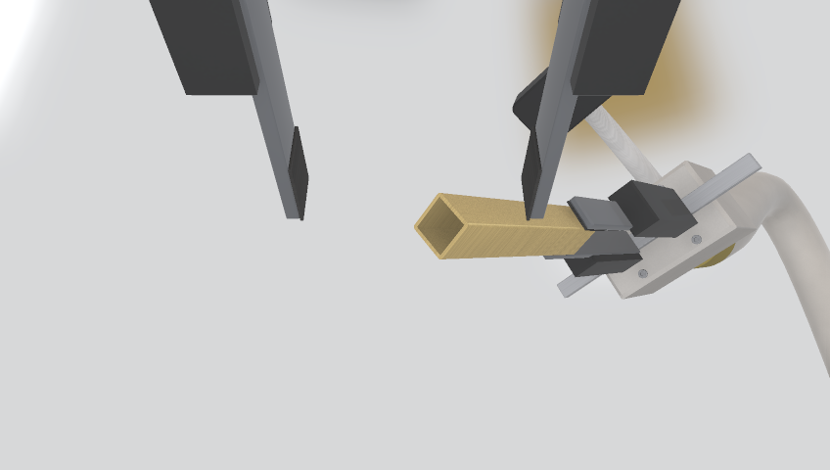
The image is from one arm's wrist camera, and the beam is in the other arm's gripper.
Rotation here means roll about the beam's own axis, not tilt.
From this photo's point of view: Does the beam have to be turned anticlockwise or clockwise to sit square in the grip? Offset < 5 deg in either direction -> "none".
clockwise
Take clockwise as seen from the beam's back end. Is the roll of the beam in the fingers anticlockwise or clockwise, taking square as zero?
clockwise
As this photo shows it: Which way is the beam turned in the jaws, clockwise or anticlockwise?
anticlockwise
